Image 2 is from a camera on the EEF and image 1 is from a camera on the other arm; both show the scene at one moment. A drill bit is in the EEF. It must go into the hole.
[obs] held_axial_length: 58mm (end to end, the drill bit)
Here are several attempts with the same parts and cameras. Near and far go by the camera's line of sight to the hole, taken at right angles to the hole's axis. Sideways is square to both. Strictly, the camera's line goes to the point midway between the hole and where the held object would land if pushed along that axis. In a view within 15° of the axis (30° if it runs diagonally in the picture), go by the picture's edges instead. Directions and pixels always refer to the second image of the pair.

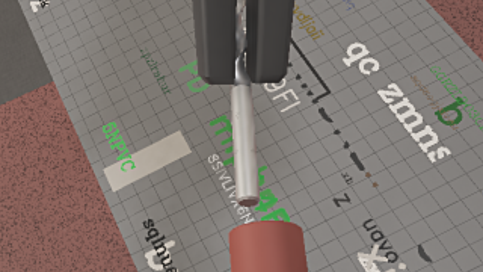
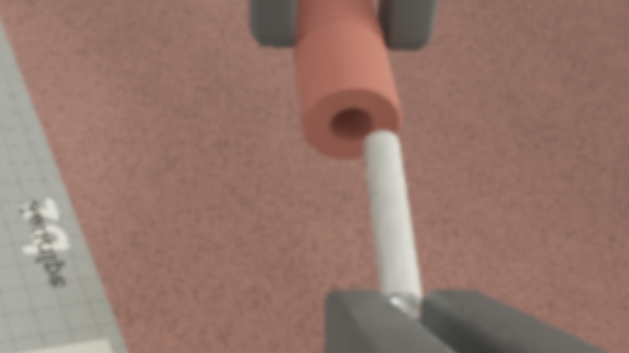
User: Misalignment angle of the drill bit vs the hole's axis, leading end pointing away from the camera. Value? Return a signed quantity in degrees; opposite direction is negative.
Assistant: -3
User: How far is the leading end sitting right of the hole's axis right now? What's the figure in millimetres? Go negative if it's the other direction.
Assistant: +3.3
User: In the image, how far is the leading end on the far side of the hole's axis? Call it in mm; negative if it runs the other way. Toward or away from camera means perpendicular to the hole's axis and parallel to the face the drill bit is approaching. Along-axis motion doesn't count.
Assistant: -0.7
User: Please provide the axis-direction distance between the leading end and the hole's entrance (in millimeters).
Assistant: 5.1 mm

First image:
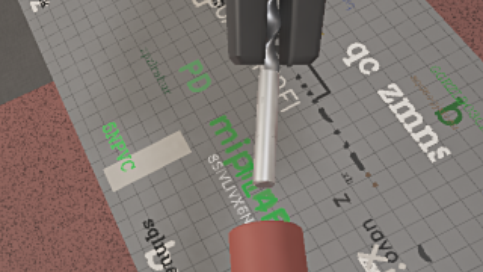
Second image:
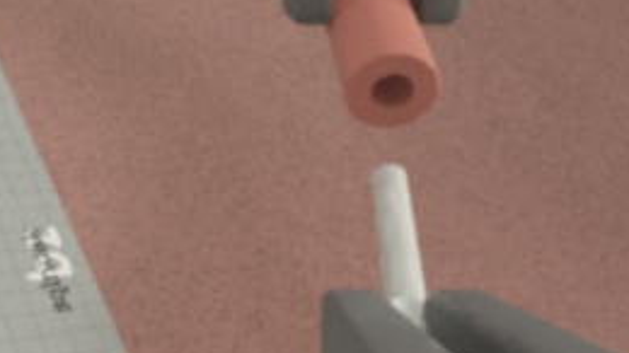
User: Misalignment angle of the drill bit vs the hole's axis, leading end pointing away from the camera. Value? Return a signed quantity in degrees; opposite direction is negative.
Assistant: +8
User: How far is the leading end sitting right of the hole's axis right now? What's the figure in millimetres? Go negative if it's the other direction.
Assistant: -4.1
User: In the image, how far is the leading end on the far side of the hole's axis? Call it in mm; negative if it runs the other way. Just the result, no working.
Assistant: +4.8
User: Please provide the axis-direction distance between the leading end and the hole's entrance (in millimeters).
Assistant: 11.6 mm
